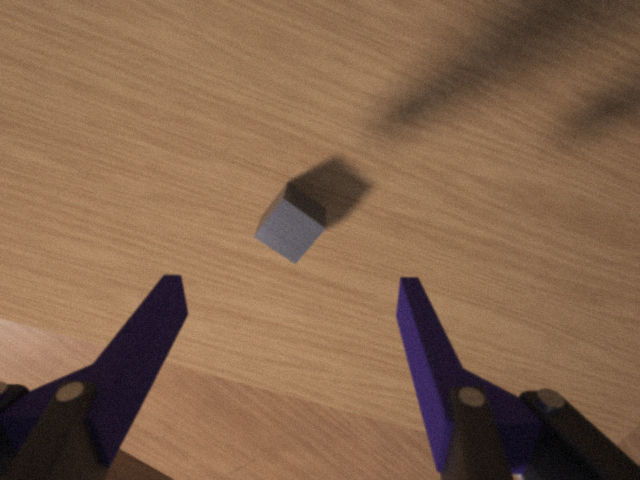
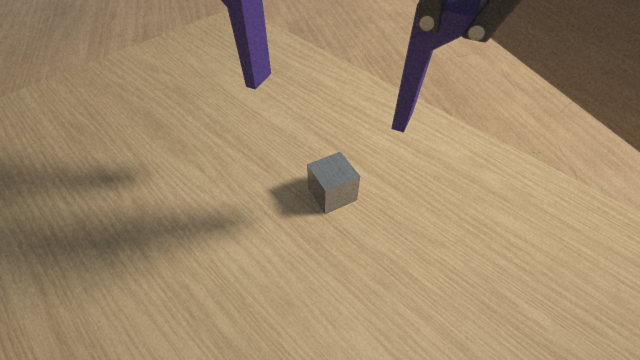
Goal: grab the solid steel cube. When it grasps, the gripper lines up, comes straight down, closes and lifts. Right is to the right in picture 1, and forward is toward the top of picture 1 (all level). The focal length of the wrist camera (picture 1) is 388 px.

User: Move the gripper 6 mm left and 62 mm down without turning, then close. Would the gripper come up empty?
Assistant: No.

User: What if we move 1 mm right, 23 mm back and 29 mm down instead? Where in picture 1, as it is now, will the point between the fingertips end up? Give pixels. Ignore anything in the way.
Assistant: (301, 302)

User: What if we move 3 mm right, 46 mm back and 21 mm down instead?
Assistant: (305, 358)

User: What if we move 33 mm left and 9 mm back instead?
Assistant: (191, 317)

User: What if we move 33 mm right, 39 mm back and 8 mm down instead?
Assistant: (383, 369)
